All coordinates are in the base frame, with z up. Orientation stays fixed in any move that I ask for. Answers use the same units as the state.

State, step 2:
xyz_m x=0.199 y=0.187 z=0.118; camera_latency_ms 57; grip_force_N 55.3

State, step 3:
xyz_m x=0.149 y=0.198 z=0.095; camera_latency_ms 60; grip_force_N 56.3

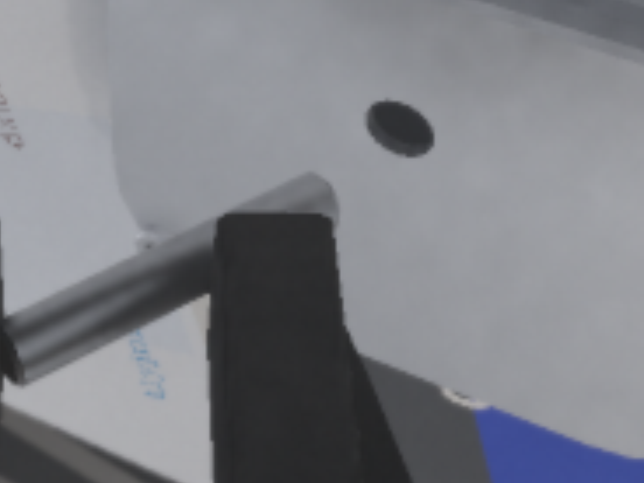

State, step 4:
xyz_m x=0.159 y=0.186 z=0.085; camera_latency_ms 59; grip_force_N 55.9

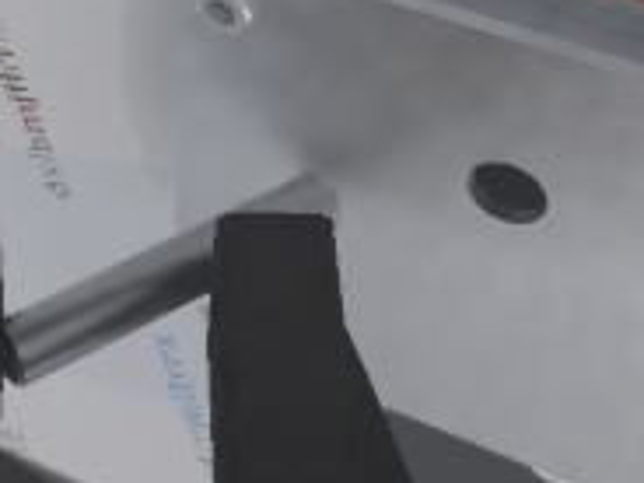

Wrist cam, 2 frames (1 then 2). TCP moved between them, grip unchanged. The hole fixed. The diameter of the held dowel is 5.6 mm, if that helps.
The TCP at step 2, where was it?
x=0.199 y=0.187 z=0.118
